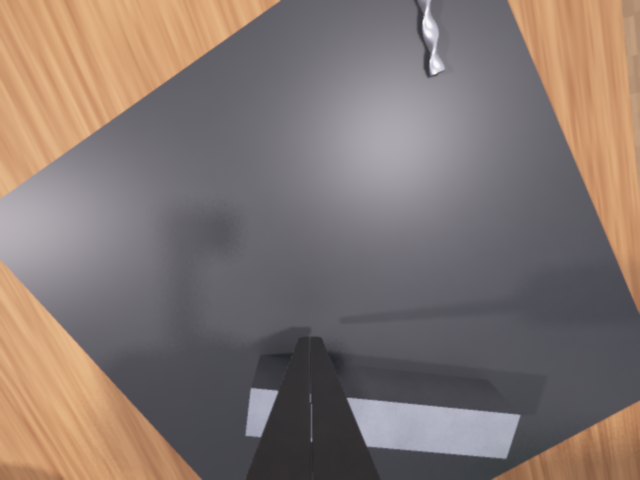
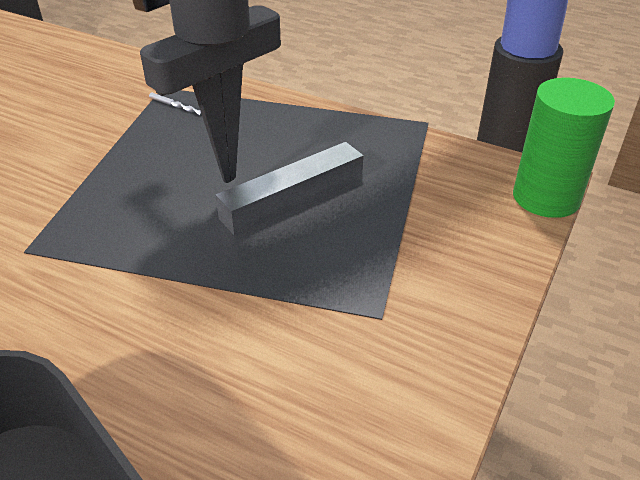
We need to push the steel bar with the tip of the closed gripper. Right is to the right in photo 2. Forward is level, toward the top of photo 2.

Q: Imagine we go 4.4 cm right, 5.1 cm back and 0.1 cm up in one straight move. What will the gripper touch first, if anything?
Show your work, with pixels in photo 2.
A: Path of the gripper's tip: (229, 180) to (270, 212)
Height above the table: 1.8 cm to 2.0 cm
After 2.4 cm, a finger hits the steel bar at (237, 185).
Answer: The steel bar
